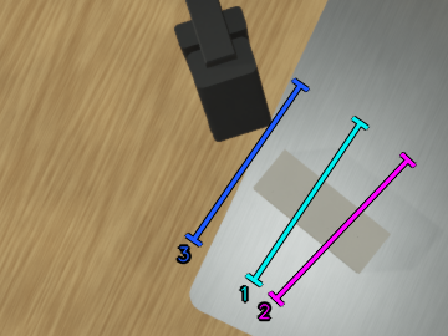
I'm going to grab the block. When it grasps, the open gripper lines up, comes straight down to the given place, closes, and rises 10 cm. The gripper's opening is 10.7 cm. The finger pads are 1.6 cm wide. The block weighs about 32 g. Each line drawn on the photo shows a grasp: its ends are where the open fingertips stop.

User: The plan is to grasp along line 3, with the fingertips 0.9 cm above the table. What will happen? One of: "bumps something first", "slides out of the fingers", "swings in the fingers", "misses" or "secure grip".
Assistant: misses
